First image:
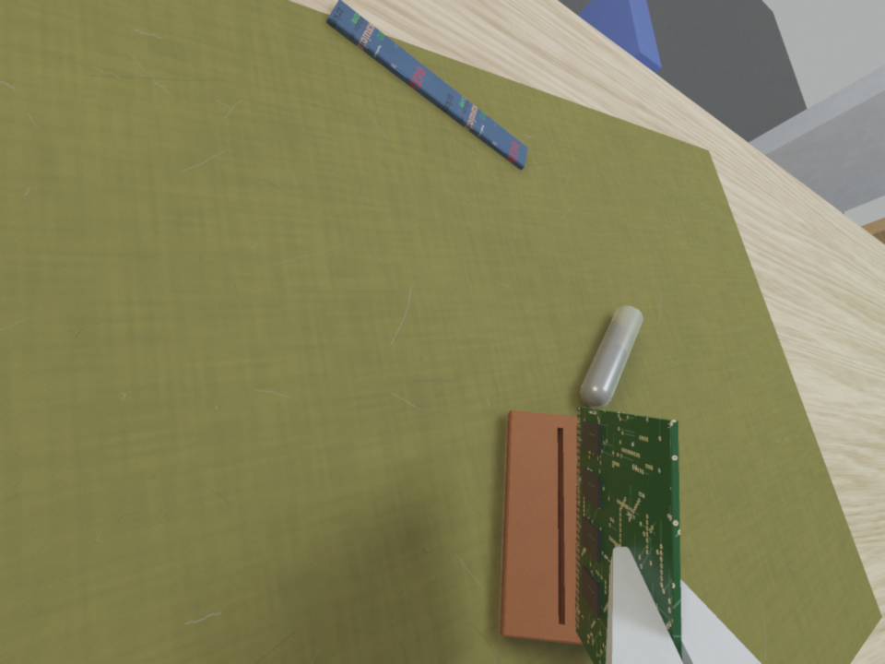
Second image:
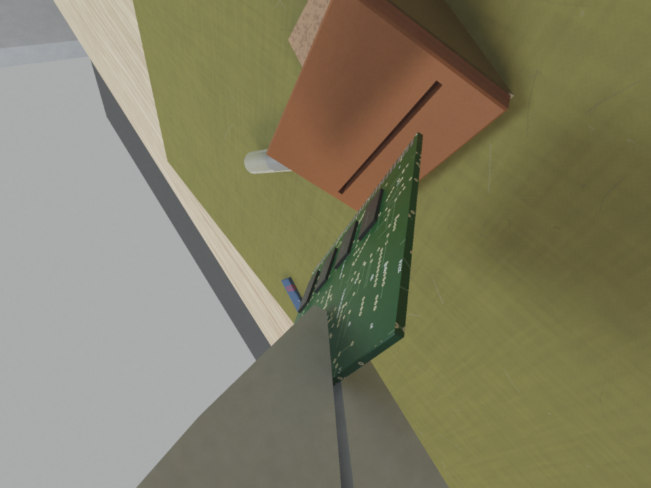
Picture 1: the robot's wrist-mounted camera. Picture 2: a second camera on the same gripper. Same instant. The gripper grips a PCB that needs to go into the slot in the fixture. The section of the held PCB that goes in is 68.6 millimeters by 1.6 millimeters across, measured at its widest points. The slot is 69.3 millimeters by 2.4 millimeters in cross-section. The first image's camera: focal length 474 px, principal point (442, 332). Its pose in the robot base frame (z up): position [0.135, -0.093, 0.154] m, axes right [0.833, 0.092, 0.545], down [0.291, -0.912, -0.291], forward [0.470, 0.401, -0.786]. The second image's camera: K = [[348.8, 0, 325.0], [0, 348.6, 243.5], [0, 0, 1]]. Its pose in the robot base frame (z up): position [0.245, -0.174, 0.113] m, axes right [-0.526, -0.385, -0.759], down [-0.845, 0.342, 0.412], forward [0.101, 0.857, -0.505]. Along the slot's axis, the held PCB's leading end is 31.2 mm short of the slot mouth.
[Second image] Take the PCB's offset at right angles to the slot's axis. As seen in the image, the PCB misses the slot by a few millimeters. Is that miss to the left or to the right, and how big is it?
To the right, 2 mm
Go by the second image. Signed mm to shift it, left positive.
2 mm
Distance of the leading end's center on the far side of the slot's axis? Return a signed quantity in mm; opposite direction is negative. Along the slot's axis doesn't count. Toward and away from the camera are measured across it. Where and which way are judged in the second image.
0
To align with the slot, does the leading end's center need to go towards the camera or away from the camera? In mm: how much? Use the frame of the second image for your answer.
0 mm
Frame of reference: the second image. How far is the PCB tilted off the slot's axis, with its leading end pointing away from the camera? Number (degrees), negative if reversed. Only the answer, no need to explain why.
17
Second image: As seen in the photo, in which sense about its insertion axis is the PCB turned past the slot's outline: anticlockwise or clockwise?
anticlockwise
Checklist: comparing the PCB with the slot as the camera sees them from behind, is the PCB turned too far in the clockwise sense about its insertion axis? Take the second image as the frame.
No
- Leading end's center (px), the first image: (578, 515)
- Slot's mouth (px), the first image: (561, 518)
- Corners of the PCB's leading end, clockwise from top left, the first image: (576, 410), (581, 410), (580, 625), (575, 625)
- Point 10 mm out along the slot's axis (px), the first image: (568, 517)
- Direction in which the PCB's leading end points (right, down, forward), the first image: [0.00, 0.11, 0.99]
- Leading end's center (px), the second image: (357, 215)
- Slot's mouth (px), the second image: (378, 150)
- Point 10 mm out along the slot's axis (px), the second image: (370, 168)
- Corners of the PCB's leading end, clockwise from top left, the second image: (415, 135), (420, 138), (318, 269), (315, 267)
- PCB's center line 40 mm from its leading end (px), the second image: (330, 310)
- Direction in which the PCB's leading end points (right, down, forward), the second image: [0.24, -0.66, 0.71]
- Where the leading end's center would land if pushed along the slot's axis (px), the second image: (384, 153)
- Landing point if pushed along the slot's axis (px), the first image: (554, 519)
